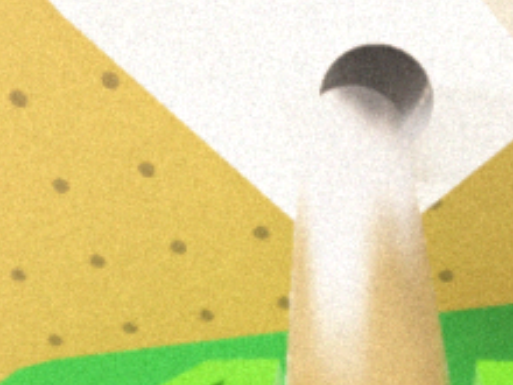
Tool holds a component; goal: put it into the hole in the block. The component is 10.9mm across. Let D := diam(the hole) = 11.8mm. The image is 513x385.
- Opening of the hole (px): (376, 101)
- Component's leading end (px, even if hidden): (352, 136)
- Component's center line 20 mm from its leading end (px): (358, 221)
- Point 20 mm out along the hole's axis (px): (375, 203)
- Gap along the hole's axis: 2 mm
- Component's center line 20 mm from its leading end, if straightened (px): (347, 243)
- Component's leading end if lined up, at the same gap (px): (376, 108)
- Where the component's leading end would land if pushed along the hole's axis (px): (353, 128)
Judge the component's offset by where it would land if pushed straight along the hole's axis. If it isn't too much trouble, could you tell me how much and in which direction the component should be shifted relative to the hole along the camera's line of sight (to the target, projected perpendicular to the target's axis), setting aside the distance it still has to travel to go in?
3 mm toward the camera
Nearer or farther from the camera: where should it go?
nearer
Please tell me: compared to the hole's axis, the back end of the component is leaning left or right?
Right
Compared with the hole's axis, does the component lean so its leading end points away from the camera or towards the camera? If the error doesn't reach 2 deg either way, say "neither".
Away
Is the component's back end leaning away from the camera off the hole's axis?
No
